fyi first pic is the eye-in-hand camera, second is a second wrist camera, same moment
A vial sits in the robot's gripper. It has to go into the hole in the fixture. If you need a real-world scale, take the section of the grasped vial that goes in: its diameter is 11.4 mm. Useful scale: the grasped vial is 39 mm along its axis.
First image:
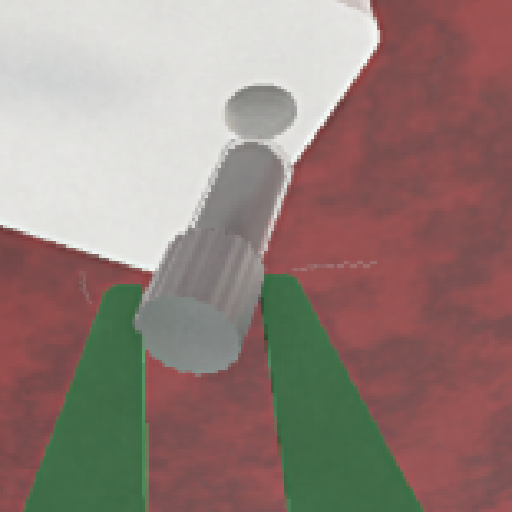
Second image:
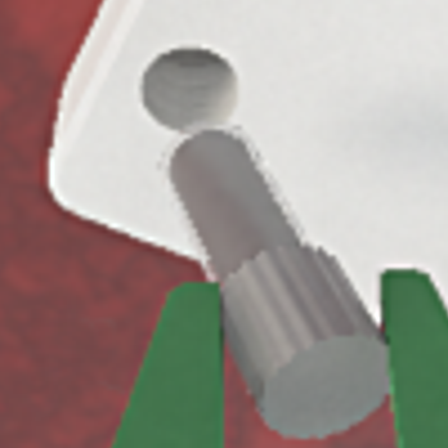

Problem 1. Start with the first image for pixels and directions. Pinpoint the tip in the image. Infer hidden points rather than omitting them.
(256, 162)

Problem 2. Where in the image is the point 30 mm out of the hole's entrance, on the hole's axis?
(278, 246)

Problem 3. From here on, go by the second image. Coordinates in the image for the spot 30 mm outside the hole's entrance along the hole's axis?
(185, 230)

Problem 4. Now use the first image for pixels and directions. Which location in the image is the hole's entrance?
(260, 112)

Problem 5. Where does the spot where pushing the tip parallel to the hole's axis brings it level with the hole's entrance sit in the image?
(249, 107)

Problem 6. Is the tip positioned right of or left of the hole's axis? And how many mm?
1.6 mm left

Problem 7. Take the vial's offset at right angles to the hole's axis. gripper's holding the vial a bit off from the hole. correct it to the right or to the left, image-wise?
to the right

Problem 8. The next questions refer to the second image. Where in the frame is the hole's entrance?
(190, 90)

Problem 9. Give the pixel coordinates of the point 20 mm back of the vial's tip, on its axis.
(262, 266)

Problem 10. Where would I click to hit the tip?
(203, 156)

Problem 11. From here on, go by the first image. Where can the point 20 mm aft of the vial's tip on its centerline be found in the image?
(224, 243)

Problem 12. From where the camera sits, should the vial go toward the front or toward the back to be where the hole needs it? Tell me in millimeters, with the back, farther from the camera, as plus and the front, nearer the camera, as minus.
+1.5 mm

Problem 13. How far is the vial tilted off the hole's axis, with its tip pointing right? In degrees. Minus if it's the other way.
17

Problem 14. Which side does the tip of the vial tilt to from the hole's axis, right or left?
right

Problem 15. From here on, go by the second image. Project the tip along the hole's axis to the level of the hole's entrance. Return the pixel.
(205, 99)

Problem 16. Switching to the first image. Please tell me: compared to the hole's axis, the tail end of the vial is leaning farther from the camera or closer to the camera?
closer
